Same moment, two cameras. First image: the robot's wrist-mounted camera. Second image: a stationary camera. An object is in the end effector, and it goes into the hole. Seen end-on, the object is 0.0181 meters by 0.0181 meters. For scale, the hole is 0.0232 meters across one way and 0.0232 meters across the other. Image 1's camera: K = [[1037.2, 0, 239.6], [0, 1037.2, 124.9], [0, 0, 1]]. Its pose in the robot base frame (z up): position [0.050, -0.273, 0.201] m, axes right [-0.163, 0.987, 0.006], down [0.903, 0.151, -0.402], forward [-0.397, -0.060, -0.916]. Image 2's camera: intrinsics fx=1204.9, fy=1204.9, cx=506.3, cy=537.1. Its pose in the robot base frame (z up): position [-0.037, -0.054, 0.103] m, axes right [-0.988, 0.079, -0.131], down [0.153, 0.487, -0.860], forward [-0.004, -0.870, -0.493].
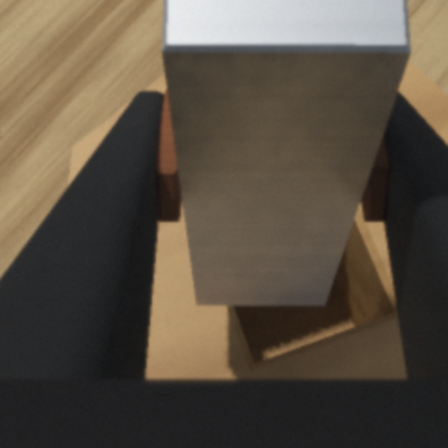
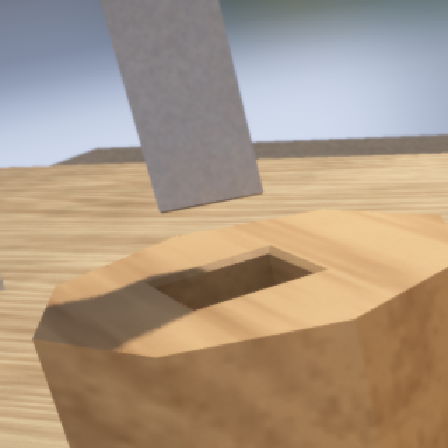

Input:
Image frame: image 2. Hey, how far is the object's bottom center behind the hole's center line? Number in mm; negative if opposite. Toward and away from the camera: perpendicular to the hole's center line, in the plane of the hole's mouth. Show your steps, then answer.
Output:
Image 2: bottom at (211, 193), hole at (234, 275)
Image 1: bottom at (260, 244), hole at (298, 266)
Let g be the gap along the axis, d the offset away from image 2's camera, and s the offset to the right in image 2
s ≈ -0.5 mm
In image 2 it looks 14.9 mm out along the axis: 0.96 g + 0.26 d = 14.9
In image 1 it looks -6.0 mm across the axis (right is positive): -0.97 d - 0.24 s = -6.0
Solving: g = 13.8 mm, d = 6.3 mm
Answer: +6.3
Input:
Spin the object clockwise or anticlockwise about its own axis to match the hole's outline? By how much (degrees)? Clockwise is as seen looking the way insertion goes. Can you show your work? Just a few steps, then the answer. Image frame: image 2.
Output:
Across its bottom, its midline runs from (162, 202) to (258, 184)
Matched to the hole, that would run from (165, 205) to (254, 181)
So it's rolled about 20° clockwise
Answer: anticlockwise, 20°
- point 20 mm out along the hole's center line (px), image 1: (306, 226)
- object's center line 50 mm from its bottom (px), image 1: (271, 99)
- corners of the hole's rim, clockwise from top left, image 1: (203, 224), (338, 177), (395, 310), (254, 362)
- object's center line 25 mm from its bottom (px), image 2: (173, 45)
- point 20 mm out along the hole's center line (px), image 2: (206, 163)
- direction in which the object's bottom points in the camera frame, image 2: [0.14, 0.86, 0.49]
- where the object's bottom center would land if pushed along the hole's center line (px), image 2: (229, 267)
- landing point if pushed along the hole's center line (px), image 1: (258, 270)
